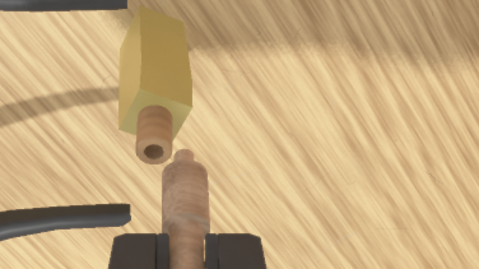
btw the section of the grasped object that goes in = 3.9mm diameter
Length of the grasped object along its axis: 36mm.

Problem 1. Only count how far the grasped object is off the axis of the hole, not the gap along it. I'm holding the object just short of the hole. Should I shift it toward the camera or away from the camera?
I should shift it away from the camera.

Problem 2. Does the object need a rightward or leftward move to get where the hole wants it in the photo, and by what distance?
Leftward, 6.2 mm

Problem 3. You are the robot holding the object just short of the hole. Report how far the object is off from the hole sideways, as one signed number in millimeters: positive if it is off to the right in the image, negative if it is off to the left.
+6.2 mm

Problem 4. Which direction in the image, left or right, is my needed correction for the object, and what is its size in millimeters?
Left, 6.2 mm
